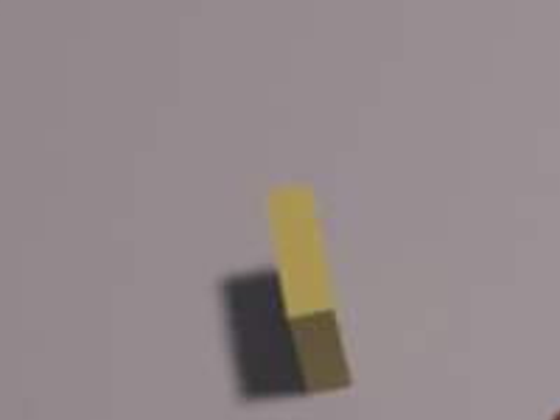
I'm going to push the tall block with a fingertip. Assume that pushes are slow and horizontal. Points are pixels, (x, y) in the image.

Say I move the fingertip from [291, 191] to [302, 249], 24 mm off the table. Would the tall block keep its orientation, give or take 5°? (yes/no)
yes
